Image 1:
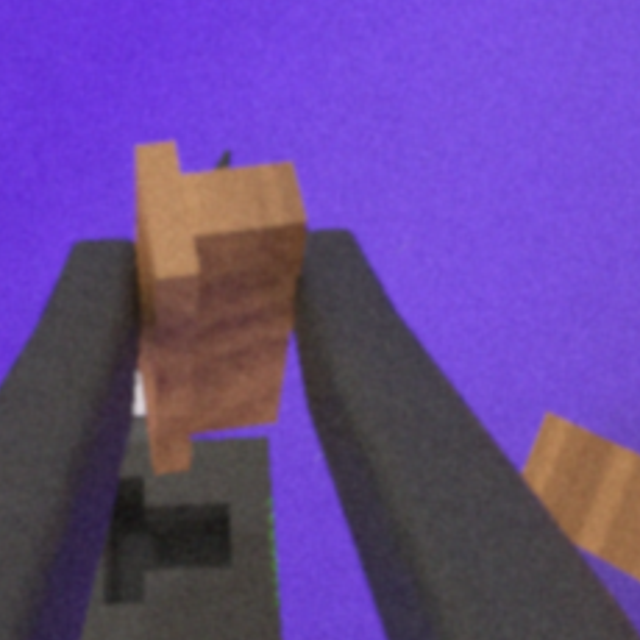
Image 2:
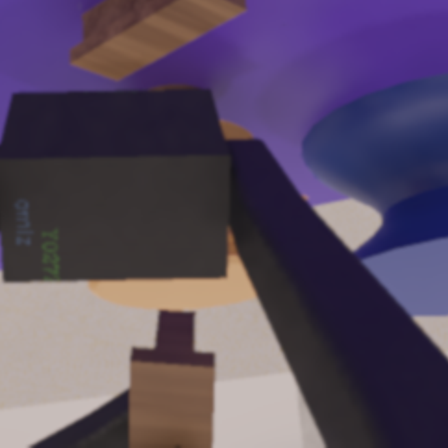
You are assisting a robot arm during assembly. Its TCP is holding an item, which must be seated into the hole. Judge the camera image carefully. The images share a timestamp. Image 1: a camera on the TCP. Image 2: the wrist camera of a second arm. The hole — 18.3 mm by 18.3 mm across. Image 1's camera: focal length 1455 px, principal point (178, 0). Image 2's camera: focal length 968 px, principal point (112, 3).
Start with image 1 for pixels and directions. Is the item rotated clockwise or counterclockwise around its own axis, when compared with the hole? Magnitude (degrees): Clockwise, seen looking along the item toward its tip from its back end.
Counterclockwise, 7°
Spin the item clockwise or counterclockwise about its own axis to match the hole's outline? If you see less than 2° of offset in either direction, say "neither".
Clockwise
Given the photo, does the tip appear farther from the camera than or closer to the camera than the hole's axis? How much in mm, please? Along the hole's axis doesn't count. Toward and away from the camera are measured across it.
Farther, 6.4 mm
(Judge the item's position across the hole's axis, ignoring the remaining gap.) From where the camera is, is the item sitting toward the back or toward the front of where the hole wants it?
back
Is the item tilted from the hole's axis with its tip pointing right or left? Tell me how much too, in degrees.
Left, 3°
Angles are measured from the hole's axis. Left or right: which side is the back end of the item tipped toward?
Right
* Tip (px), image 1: (208, 404)
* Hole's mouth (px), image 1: (167, 536)
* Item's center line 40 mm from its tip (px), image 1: (220, 241)
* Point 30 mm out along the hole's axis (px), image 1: (155, 445)
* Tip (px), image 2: (174, 336)
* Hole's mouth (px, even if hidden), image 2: (140, 236)
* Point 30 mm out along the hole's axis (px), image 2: (142, 372)
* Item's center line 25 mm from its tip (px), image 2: (173, 434)
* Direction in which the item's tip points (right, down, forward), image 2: [-0.01, -0.94, -0.34]
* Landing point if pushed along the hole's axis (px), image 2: (174, 217)
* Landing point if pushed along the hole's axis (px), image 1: (213, 487)
